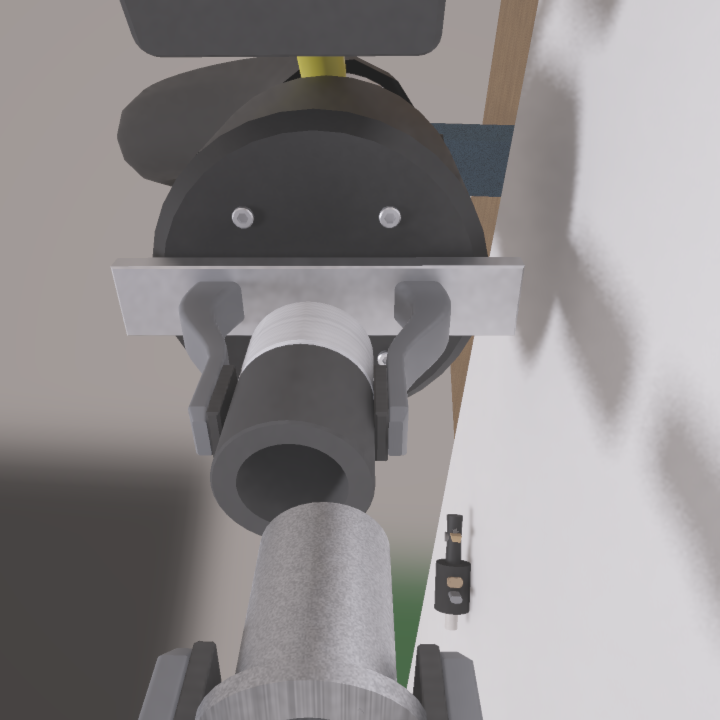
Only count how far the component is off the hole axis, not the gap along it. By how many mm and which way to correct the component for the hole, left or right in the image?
5.7 mm left

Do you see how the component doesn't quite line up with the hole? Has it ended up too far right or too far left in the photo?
It's ended up too far right.

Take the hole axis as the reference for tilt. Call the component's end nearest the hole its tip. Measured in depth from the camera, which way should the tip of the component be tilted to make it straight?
Toward the camera

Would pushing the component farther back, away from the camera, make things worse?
No
